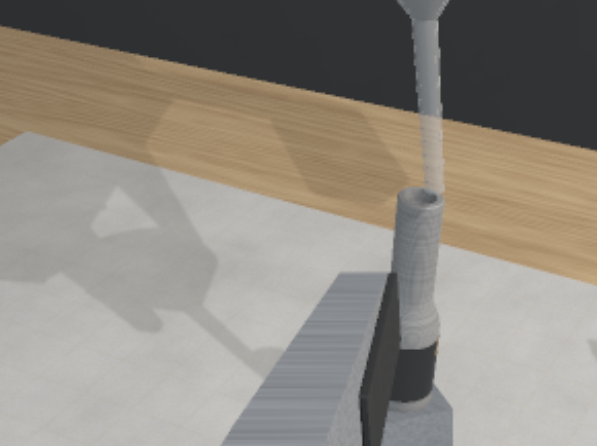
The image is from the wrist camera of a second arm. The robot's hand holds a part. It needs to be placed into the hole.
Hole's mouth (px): (421, 196)
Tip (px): (434, 191)
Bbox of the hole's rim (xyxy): [404, 189, 437, 204]
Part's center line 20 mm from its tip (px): (430, 113)
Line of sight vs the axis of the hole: 63°
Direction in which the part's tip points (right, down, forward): [0.02, 0.87, 0.49]
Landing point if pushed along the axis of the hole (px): (431, 217)
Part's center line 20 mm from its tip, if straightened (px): (442, 117)

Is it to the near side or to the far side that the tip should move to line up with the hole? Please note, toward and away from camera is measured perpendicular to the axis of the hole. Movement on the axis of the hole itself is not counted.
Far side

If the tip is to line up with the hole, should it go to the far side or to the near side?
Far side

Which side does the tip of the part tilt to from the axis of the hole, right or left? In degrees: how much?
9° right

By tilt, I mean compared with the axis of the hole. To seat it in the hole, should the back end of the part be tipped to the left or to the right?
right

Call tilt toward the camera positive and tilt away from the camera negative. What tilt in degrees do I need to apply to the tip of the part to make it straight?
-6°
